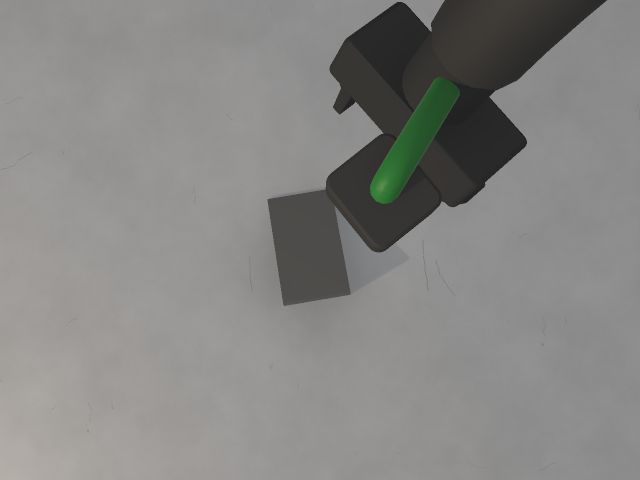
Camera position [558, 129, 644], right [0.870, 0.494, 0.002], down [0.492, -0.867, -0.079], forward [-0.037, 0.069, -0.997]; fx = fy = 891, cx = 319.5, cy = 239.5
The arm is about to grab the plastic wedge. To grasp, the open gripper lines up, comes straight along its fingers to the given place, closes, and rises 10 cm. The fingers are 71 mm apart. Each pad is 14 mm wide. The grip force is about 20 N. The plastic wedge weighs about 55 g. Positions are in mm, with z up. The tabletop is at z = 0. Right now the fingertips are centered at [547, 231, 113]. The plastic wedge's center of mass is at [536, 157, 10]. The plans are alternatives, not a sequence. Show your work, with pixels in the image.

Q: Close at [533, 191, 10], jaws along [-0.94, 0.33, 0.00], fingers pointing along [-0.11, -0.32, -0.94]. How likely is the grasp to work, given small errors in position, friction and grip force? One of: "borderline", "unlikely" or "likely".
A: Open fingertips: [298, 180] and [363, 255]
Their height above the table: 10 mm
Way in: clear.
The fingers overlap it by 4 mm from their tips.
They meet a corner or a slope.
That's too steep for friction to hold.
Answer: unlikely

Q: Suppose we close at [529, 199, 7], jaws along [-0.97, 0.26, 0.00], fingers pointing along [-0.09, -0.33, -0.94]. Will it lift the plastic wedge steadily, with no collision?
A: Open fingertips: [295, 170] and [366, 239]
Their height above the table: 7 mm
Way in: clear.
The fingers overlap it by 3 mm from their tips.
They meet a corner or a slope.
That's too steep for friction to hold.
Answer: No.
